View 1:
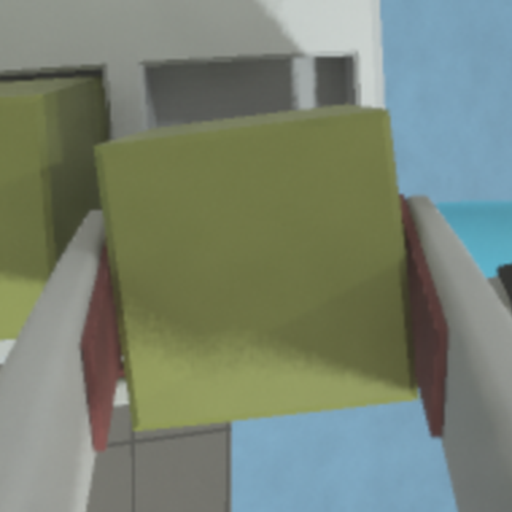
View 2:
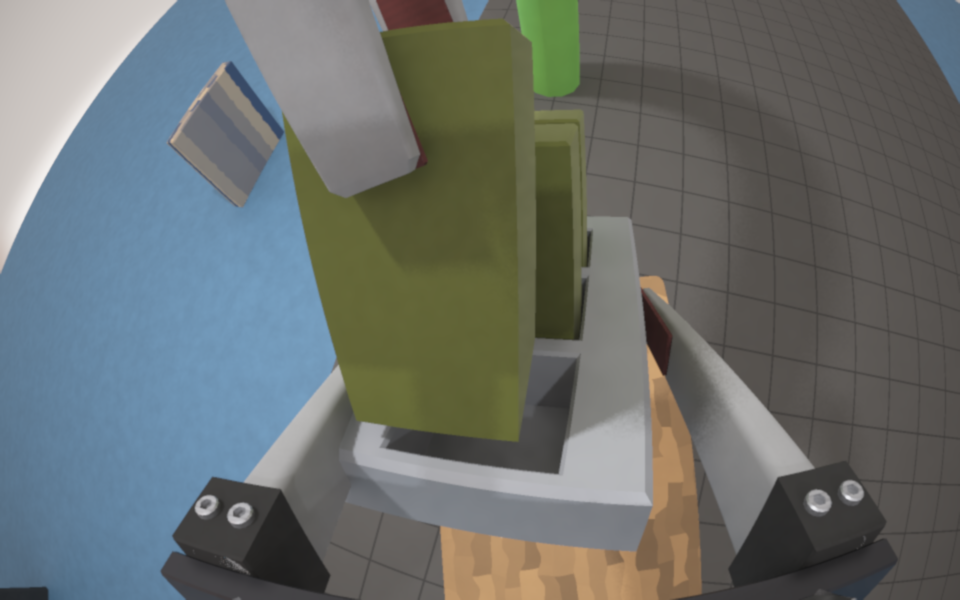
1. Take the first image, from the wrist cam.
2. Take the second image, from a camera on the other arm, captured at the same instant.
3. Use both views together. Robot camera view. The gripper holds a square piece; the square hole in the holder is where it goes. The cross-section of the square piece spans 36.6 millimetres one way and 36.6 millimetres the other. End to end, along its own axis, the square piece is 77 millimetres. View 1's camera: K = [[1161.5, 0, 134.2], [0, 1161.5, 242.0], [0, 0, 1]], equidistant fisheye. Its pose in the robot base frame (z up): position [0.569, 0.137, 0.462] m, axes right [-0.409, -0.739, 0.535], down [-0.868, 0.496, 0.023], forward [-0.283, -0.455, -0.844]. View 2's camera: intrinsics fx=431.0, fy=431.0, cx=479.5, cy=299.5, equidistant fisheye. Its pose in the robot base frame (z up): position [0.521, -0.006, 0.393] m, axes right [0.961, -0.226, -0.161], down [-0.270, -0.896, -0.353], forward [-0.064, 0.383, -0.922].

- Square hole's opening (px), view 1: (254, 165)
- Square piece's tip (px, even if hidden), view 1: (261, 212)
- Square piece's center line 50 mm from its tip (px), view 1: (260, 247)
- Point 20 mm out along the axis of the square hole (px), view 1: (254, 178)
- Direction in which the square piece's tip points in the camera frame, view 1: [0.11, -0.13, 0.99]
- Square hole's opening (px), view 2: (489, 398)
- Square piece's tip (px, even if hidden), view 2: (453, 381)
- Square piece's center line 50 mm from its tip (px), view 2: (432, 178)
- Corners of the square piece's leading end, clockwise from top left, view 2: (410, 336), (530, 345), (513, 440), (363, 421)
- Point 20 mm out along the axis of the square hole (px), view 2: (480, 332)
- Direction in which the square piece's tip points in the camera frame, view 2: [0.05, 0.86, 0.50]
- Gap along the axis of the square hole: 5 mm
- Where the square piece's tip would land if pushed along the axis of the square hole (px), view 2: (456, 397)
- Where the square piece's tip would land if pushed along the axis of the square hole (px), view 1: (261, 208)
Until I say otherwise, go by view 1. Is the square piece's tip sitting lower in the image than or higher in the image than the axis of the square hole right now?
Lower
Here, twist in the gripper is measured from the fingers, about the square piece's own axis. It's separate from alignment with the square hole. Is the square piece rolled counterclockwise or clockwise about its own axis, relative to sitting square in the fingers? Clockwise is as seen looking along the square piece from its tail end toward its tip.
Counterclockwise
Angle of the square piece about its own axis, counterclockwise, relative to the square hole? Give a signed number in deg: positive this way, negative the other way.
4
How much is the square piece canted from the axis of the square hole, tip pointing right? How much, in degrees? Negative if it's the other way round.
1
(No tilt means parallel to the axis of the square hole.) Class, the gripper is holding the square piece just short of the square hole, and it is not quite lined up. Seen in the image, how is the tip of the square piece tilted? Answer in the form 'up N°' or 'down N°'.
down 3°
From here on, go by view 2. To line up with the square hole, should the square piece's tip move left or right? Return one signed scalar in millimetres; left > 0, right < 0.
-8
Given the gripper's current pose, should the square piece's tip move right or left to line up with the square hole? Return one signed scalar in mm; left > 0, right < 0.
-8
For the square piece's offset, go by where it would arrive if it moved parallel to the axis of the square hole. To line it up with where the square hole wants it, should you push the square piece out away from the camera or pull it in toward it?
Pull in
